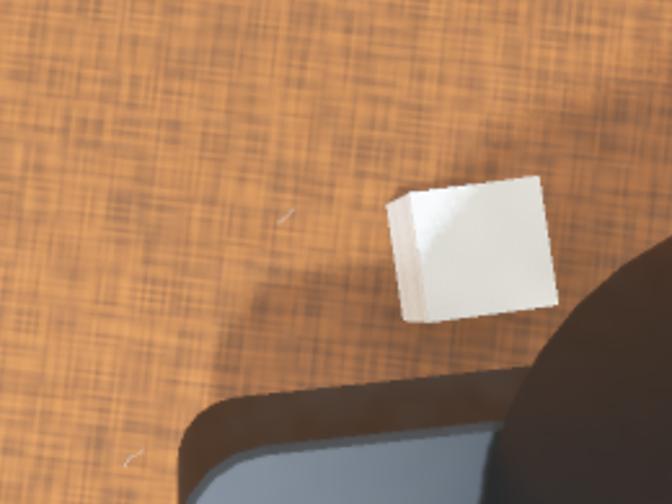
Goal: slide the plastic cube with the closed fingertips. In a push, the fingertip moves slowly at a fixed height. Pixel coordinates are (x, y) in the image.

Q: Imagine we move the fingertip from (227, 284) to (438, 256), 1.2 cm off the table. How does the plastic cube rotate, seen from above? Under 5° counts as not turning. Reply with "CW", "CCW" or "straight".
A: straight
